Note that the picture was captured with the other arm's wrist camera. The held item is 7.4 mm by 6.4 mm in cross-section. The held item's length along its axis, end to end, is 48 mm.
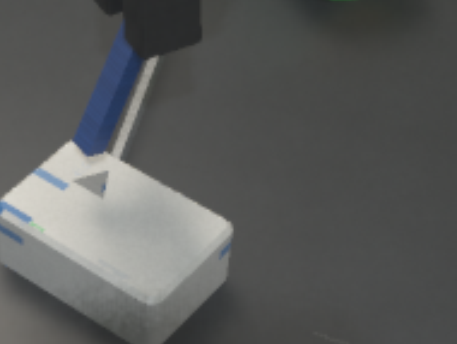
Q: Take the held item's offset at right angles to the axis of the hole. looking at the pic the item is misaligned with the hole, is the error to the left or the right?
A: to the left
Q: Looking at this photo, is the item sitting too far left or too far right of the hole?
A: It's sitting too far left.
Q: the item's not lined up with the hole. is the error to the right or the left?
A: to the left
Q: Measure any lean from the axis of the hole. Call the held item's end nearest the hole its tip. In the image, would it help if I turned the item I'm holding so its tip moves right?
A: Yes
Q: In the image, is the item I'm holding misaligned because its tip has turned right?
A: No
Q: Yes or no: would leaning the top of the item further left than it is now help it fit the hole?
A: yes
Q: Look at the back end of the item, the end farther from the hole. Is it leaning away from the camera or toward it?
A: Away
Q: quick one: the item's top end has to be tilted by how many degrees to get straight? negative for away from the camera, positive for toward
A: +24°
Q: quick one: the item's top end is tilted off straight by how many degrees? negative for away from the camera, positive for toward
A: -24°
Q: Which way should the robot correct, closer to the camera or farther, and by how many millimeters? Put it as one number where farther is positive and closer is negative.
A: +2 mm
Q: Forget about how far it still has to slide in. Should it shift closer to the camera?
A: No
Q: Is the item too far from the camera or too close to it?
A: Too close to the camera, by 2 mm.
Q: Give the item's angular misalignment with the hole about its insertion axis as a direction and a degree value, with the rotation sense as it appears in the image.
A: clockwise 28 deg
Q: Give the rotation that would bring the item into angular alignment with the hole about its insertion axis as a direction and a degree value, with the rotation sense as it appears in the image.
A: anticlockwise 28 deg
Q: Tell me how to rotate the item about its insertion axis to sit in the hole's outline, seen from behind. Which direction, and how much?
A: Counterclockwise, 28 degrees
